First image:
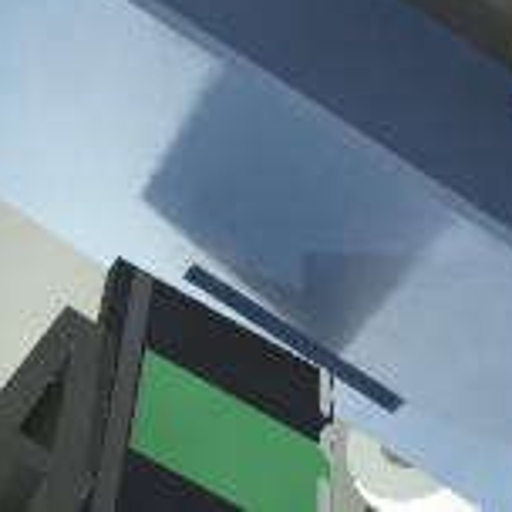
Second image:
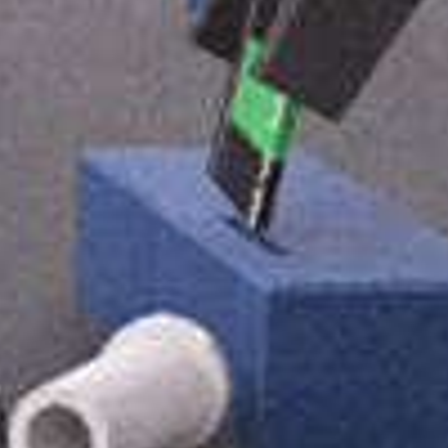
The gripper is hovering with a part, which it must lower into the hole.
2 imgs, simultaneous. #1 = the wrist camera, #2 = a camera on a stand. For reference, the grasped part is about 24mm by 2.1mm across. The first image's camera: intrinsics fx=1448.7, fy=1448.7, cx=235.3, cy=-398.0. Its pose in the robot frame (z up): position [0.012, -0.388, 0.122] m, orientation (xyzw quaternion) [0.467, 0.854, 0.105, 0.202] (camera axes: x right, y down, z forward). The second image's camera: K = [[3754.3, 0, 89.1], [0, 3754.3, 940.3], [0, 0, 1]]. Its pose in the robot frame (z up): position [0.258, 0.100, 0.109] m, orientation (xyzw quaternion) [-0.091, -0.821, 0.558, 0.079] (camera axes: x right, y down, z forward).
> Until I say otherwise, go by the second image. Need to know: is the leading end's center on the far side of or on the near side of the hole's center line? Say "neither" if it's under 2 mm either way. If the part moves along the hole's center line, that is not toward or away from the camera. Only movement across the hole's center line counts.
Far side
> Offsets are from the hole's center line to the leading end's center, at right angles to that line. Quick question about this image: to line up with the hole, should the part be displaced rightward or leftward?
It should be displaced rightward.
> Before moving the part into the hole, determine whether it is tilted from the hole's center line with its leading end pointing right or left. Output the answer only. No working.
Left
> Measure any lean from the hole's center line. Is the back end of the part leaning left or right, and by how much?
Right, 11°
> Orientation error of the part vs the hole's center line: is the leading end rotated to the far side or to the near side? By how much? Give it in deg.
3° to the far side
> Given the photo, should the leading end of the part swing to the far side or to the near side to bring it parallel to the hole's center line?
Near side
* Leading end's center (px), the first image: (221, 321)
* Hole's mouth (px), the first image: (294, 338)
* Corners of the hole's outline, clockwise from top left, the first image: (194, 262), (407, 401), (393, 414), (181, 277)
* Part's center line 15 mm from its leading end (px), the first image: (207, 455)
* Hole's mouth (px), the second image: (254, 235)
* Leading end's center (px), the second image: (236, 203)
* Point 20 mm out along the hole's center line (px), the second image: (261, 71)
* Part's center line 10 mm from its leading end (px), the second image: (255, 125)
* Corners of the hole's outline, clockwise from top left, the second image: (217, 217), (237, 217), (292, 255), (272, 255)
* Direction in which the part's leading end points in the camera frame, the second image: [-0.22, 0.88, 0.41]
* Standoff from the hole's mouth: 3 mm
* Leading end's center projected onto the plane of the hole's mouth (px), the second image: (235, 224)
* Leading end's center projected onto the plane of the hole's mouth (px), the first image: (228, 299)
